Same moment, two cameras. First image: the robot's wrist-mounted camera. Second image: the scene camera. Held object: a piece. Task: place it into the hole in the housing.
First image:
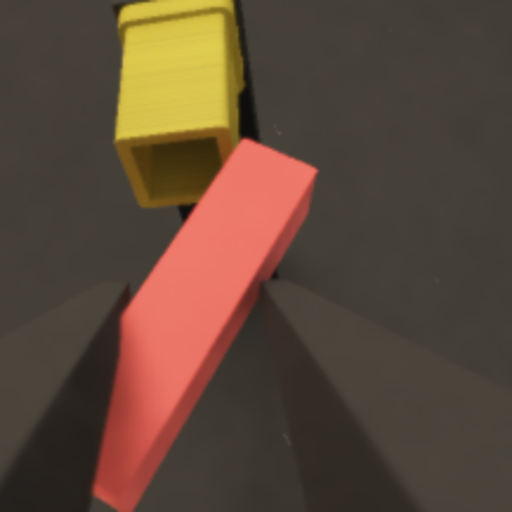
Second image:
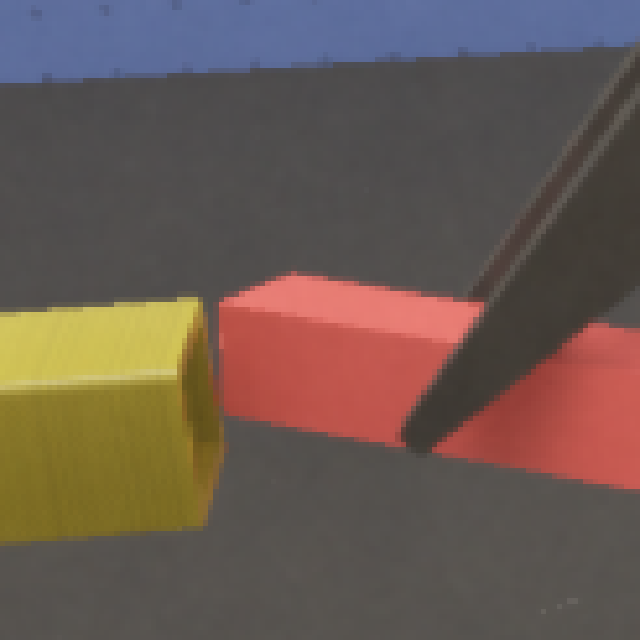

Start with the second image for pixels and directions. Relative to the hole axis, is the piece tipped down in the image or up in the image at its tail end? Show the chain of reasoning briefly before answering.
Tip at x=254, y=342
50 mm back along its center line: x=526, y=390
If it were straight, that would be at x=580, y=315
The difference has a component of 69.6 px down in the image
At about 6.52 px/mm, that's 69.6 / 6.52 = 10.7 mm
Its tail end leans asin(10.7 / 50) = 12° that way, so its tip points up in the image
So: down
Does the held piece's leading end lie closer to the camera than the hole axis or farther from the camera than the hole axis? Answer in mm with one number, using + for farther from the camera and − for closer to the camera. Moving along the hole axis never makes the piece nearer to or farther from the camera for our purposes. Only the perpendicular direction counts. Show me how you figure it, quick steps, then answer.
The second image: tip at x=254, y=342, hole at x=201, y=411
The first image: tip at x=277, y=175, hole at x=180, y=170
Let g be the gap along the axis, d the offset away from the second image's camera, and s the offset downward in the second image
s ≈ -9.8 mm
In the second image it looks 8.5 mm out along the axis: 0.98 g + 0.18 d = 8.5
In the first image it looks 22.3 mm across the axis (right is positive): 0.97 d - 0.24 s = 22.3
Solving: g = 4.9 mm, d = 20.6 mm
So: 20.6
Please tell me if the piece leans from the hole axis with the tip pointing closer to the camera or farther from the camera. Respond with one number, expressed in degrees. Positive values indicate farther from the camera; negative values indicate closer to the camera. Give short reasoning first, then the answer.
If it were straight, the piece would be seen about 80° from end-on
It's seen about 53° from end-on
Its tail end leans 80 - 53 = 27° closer to the camera, so its tip points farther from the camera
So: 27
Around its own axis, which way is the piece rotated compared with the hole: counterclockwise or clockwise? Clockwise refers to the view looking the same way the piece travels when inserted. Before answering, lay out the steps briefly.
Across its tip, its midline runs from x=251, y=292 to x=256, y=392
Matched to the hole, that would run from x=246, y=295 to x=261, y=389
So it's rolled about 10° clockwise
So: clockwise
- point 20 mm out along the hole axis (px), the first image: x=179, y=238
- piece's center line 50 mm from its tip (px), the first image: x=164, y=354
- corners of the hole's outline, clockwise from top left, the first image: x=129, y=147, x=216, y=136, x=228, y=191, x=149, y=200
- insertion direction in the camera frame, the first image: [0.02, -0.83, 0.56]
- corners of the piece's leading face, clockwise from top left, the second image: x=217, y=305, x=285, y=279, x=289, y=378, x=222, y=406
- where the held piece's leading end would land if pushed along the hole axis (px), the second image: x=222, y=345
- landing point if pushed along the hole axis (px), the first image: x=276, y=159
